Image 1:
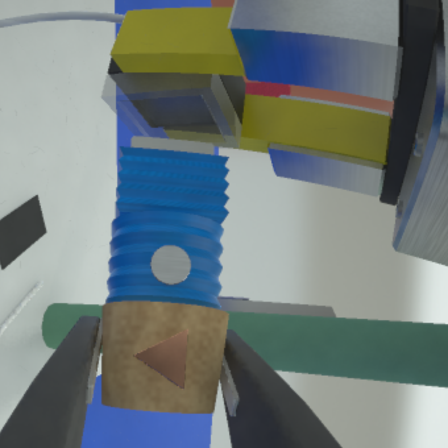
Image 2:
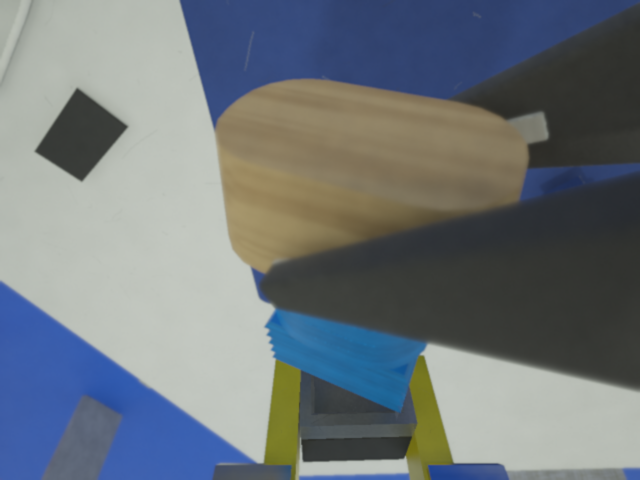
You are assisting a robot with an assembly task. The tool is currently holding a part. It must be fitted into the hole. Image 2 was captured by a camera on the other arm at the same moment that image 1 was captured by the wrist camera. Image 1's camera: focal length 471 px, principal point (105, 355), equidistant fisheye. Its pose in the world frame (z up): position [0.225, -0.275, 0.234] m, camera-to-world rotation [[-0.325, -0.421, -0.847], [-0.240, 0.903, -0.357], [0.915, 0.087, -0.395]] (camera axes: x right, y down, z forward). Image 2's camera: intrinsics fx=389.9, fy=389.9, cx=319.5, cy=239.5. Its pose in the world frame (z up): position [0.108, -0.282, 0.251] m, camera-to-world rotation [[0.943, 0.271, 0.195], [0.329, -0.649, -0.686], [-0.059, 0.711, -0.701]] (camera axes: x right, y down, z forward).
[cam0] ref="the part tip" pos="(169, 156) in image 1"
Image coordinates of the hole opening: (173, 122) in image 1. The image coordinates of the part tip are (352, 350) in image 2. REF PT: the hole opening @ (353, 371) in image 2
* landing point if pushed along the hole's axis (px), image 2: (350, 371)
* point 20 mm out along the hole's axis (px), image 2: (358, 327)
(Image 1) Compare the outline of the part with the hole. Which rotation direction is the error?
Clockwise
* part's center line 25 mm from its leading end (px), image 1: (164, 245)
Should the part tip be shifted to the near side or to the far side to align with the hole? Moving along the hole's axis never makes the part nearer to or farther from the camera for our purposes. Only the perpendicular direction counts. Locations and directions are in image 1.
near side
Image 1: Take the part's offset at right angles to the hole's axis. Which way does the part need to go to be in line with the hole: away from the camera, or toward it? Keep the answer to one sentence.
It needs to go toward the camera.
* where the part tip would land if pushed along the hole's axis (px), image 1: (174, 123)
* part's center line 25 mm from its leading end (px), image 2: (354, 294)
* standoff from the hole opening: 10.4 mm
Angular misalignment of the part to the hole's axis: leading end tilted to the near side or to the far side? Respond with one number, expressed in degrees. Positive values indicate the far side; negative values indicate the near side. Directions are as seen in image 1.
0
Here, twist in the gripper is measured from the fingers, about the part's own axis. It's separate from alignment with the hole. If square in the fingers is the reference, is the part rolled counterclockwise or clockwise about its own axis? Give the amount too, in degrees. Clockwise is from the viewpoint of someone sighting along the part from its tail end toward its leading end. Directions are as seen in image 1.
0°
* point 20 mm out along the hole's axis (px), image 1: (162, 186)
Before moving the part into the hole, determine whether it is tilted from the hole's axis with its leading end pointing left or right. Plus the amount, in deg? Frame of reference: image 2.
1° right
